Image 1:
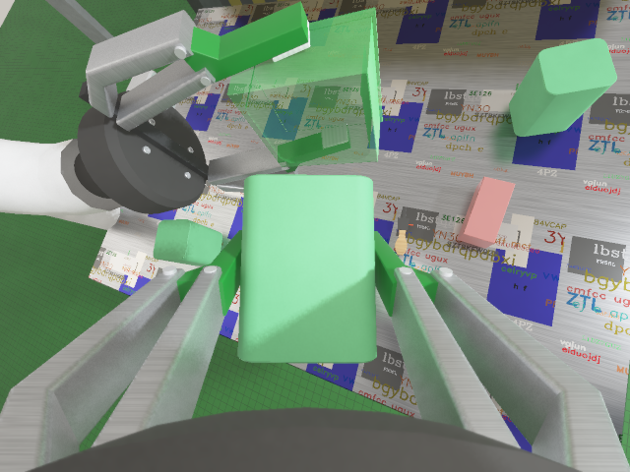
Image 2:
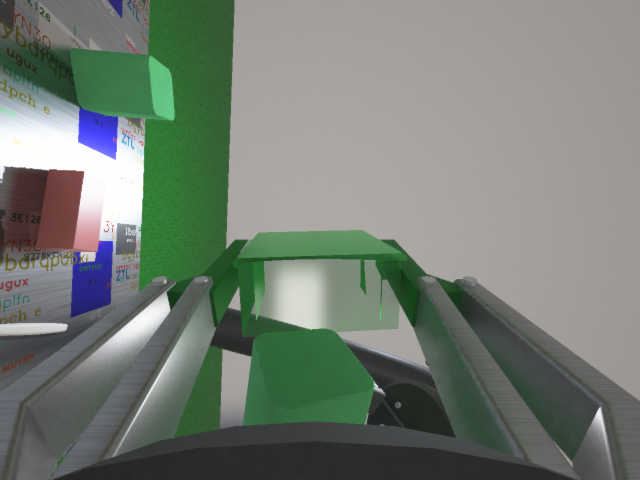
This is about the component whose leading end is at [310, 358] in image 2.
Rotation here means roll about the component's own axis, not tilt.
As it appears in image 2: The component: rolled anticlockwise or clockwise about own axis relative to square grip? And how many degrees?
0°
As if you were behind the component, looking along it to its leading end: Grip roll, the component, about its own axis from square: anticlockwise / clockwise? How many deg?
0°
